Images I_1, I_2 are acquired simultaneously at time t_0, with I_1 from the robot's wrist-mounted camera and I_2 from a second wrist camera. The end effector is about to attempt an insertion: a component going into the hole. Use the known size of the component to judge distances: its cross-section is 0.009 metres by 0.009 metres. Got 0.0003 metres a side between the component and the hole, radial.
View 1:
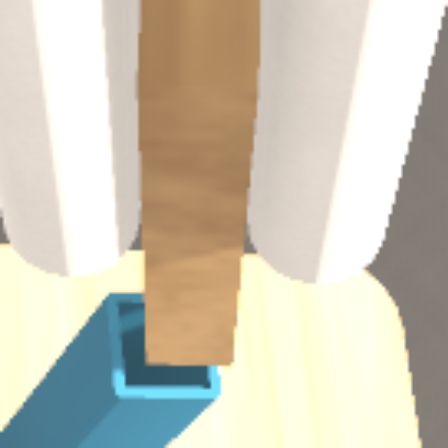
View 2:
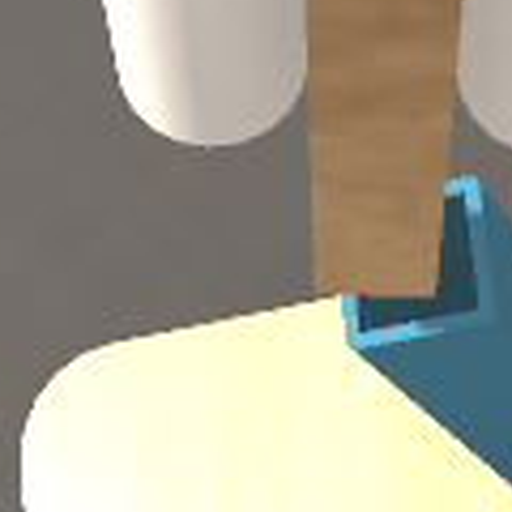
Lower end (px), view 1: [190, 325]
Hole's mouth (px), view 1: [164, 344]
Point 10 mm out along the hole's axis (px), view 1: [195, 310]
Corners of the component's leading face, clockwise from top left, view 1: [149, 284], [234, 286], [232, 366], [146, 364]
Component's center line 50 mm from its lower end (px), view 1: [197, 99]
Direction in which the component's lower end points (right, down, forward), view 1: [0.01, 0.34, 0.94]
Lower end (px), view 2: [376, 239]
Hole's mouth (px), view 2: [412, 262]
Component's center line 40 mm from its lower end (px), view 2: [383, 9]
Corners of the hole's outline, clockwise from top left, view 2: [347, 217], [464, 192], [479, 309], [359, 333]
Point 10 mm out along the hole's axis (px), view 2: [371, 221]
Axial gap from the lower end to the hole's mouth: 6.1 mm
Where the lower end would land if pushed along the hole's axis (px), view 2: [401, 264]
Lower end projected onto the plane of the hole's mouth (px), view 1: [171, 345]
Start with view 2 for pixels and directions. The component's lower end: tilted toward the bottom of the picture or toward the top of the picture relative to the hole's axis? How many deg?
Down, 1.3 deg
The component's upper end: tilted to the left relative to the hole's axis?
No
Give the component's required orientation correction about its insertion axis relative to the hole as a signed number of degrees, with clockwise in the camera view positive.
-7.5°
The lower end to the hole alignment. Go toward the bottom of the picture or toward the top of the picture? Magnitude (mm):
0.0 mm
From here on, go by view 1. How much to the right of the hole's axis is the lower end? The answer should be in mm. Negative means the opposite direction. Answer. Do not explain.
+0.9
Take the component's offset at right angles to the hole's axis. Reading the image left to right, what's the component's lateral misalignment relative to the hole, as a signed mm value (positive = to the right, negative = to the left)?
+0.9 mm
